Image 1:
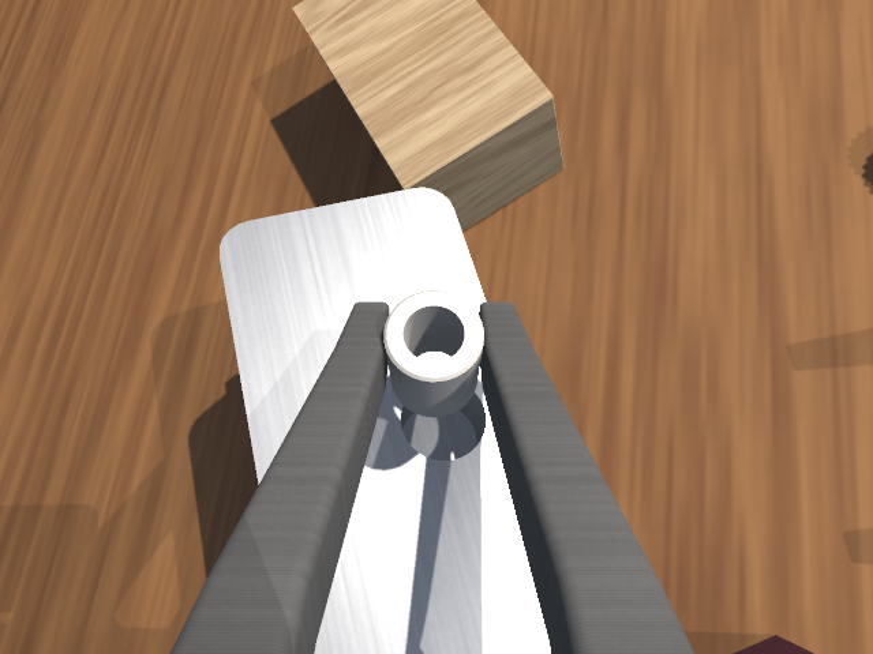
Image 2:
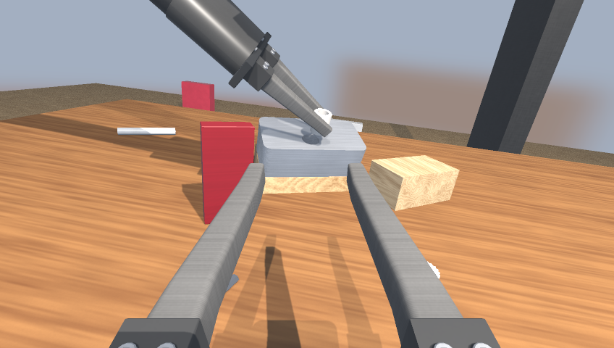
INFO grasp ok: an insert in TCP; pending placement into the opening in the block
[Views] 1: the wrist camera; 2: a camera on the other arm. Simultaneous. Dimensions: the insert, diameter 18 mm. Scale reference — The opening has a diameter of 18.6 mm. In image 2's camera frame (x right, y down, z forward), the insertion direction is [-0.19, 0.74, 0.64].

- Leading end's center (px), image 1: (434, 375)
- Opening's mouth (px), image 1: (443, 418)
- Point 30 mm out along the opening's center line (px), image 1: (454, 369)
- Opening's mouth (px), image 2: (310, 139)
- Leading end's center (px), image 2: (318, 131)
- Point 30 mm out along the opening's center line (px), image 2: (316, 114)
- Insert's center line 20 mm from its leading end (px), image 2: (323, 113)
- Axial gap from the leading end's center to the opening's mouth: 10 mm
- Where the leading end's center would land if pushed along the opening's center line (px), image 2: (316, 139)
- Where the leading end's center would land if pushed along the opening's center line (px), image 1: (432, 391)
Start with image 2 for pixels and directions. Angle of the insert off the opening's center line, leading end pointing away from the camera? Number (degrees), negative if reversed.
-3
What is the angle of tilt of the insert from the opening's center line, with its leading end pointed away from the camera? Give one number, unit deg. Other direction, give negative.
-3
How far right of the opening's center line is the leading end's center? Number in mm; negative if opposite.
6
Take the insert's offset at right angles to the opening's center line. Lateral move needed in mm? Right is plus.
-6 mm
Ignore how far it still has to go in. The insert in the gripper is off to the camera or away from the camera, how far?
Away from the camera, 3 mm.
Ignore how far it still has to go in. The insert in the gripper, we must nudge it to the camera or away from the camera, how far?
To the camera, 3 mm.
